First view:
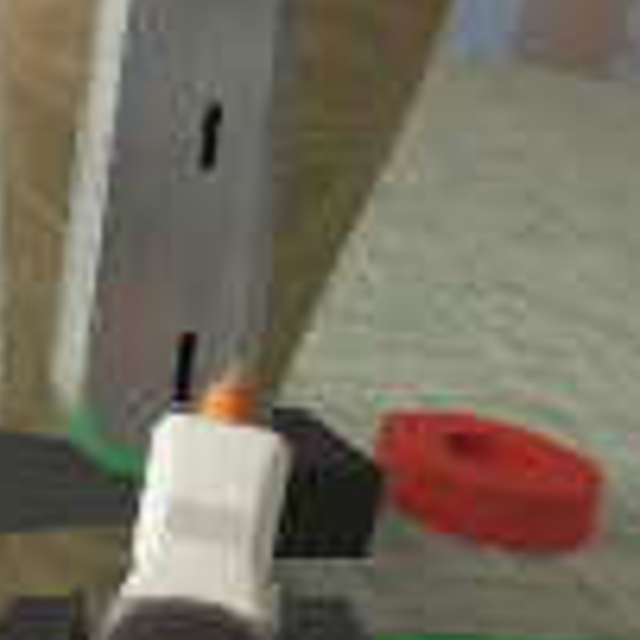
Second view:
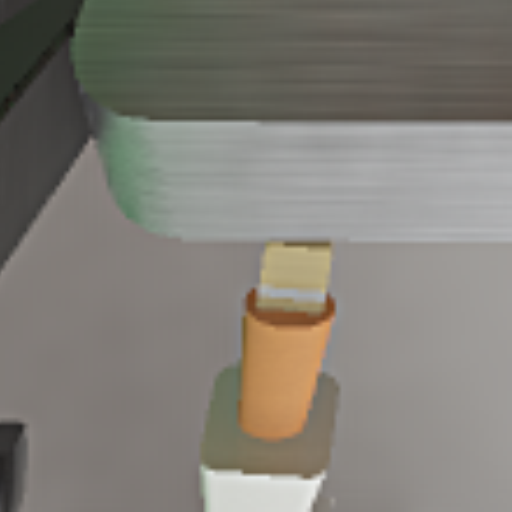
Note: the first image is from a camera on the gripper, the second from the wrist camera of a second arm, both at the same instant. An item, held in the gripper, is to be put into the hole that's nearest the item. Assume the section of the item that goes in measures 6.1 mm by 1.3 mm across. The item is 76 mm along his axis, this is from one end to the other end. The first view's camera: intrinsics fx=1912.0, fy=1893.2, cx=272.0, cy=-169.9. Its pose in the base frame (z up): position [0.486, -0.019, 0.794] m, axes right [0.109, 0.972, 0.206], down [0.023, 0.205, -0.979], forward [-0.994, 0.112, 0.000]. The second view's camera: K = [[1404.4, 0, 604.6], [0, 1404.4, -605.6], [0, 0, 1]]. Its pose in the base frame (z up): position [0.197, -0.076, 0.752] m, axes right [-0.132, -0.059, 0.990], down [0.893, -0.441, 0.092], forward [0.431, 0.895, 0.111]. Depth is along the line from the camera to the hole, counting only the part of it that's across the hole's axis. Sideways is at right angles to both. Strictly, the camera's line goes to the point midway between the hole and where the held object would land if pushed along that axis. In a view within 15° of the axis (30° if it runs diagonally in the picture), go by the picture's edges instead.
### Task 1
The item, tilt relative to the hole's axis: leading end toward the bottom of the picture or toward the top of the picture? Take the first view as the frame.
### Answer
up

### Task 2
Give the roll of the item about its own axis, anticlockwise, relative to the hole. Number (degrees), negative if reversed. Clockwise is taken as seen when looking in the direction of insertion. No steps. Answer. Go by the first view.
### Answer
-3.6

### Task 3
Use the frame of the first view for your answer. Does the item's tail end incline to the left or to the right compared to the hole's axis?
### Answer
left

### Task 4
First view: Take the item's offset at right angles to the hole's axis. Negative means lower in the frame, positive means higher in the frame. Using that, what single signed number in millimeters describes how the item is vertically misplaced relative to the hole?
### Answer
+0.9 mm
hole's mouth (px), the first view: x=184, y=367
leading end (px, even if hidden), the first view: x=230, y=392
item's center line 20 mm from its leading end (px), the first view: x=214, y=486
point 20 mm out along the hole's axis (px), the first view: x=211, y=403
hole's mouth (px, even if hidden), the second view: x=256, y=116
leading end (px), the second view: x=300, y=241
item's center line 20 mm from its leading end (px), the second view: x=274, y=400
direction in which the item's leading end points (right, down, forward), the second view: [0.19, -0.94, -0.30]
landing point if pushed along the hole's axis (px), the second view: x=272, y=100
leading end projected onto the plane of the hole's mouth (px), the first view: x=201, y=357

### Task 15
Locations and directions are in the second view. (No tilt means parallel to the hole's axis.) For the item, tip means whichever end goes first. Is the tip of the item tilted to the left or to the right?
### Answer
The tip is tilted to the right.
